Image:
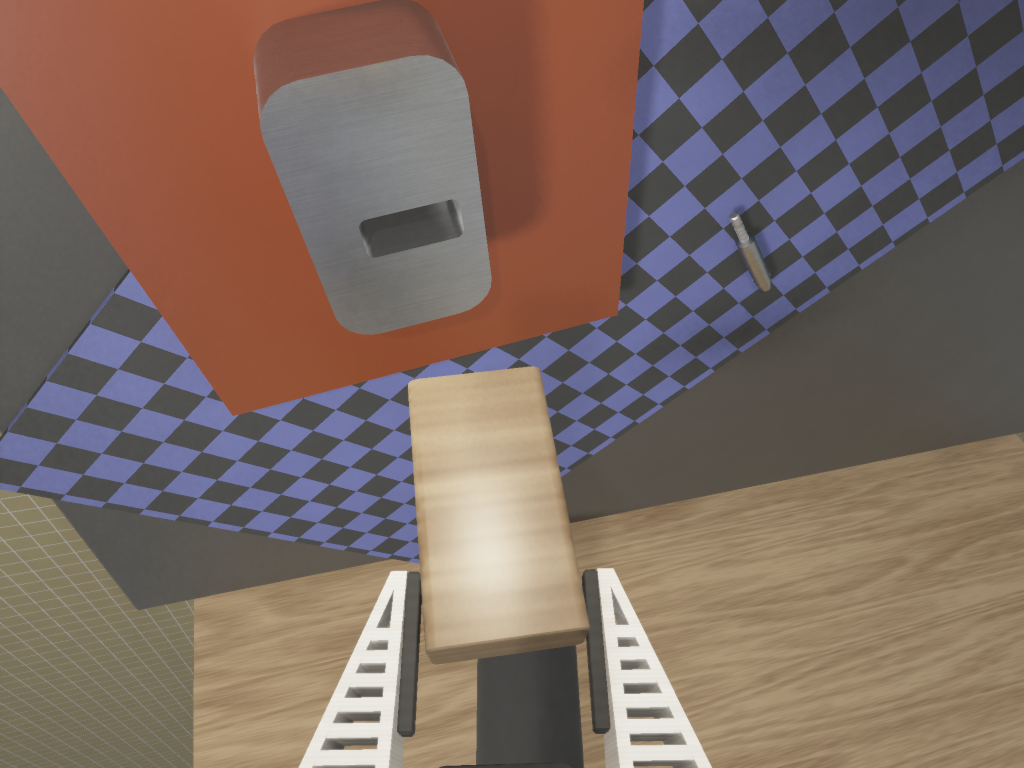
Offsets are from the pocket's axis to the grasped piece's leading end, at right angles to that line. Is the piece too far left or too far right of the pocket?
right
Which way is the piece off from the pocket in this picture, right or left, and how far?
Right, 3 mm
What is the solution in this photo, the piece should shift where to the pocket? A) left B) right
A
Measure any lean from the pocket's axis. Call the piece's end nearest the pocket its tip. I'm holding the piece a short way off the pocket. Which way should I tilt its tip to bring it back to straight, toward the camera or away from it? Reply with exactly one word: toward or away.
away
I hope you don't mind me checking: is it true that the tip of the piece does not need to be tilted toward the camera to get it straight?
Yes
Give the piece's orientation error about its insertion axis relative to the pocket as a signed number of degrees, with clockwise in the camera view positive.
3°
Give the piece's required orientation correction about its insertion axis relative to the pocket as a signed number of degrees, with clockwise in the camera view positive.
-3°
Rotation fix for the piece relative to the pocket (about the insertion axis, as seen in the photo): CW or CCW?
CCW
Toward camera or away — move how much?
11 mm away from the camera.
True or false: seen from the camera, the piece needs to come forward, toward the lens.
False
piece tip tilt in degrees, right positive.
9
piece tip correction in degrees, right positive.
-9
